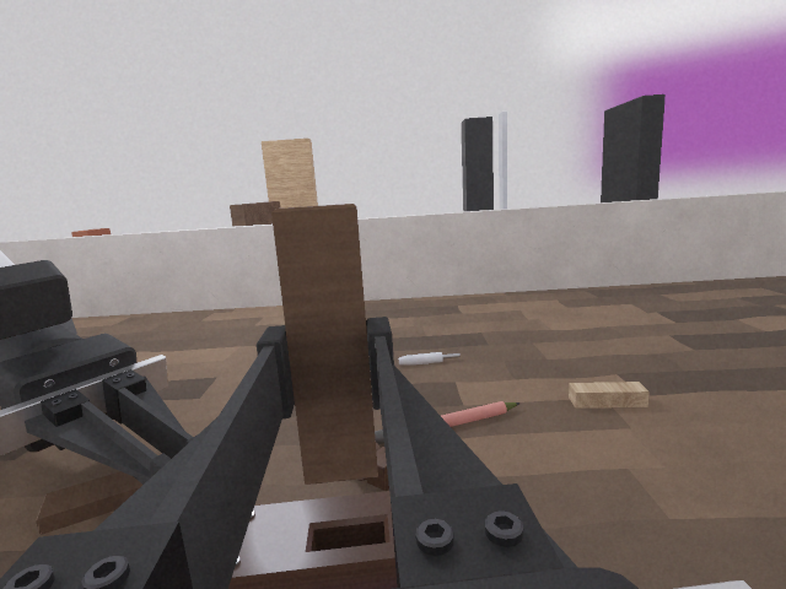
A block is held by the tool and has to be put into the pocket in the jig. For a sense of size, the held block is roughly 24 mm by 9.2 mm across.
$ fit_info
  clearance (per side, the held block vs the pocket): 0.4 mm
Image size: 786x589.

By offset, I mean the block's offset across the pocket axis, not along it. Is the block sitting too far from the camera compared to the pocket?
Yes
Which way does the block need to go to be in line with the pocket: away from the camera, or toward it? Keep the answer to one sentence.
It needs to go toward the camera.
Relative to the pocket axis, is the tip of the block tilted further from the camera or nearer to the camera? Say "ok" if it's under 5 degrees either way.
ok
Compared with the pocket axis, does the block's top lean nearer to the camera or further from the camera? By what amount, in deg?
0 degrees
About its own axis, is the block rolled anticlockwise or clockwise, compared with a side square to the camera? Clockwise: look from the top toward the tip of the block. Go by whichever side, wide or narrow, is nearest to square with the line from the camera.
clockwise
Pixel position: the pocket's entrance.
[348, 532]
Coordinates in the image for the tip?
[342, 474]
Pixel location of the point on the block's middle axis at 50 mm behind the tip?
[328, 333]
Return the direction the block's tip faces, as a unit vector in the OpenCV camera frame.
[0.06, 0.97, 0.22]
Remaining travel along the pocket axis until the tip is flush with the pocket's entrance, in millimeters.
21.3 mm
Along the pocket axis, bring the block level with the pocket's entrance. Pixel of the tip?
[347, 527]
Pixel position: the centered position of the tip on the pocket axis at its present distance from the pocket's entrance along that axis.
[342, 478]
